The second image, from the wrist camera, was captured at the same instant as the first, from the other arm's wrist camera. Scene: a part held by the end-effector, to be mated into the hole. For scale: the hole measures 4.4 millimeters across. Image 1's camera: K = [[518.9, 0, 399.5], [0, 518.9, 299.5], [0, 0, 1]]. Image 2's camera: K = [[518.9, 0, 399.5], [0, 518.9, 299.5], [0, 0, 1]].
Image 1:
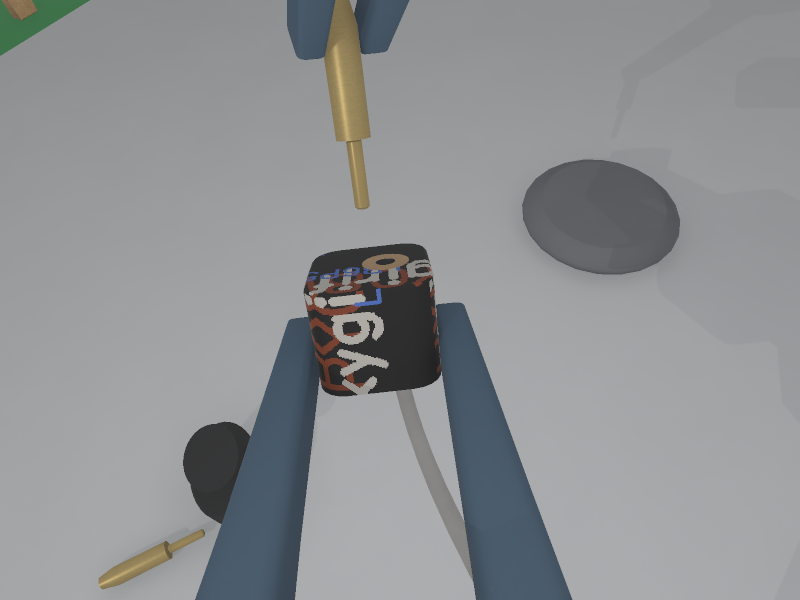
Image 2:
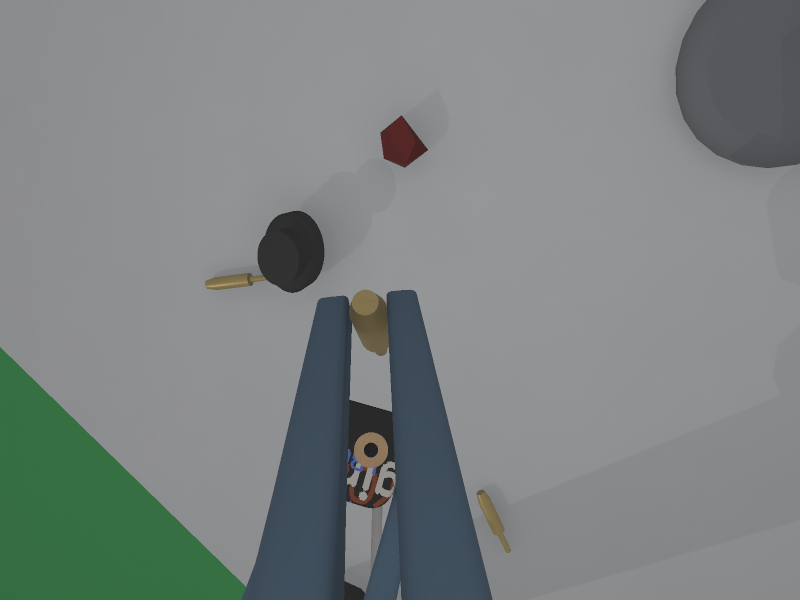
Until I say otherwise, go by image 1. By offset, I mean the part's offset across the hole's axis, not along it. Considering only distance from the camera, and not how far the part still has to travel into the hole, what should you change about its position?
Move it closer to the camera

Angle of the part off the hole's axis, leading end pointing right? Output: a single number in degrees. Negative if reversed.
0

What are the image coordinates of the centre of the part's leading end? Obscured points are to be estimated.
(362, 208)

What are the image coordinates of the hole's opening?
(385, 261)

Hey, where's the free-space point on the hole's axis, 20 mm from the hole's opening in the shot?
(374, 169)

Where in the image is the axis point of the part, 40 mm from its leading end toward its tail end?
(340, 42)

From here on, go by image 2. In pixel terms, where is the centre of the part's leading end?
(381, 350)

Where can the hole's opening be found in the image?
(371, 450)

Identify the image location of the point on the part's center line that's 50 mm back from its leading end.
(365, 303)

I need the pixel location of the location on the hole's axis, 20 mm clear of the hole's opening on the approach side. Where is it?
(364, 448)

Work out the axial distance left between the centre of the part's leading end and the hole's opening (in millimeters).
6 mm

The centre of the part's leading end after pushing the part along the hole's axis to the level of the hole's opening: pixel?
(382, 353)

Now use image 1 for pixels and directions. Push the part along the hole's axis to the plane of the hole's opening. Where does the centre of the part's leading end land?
(365, 228)

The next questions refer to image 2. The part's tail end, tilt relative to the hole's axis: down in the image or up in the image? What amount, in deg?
0°
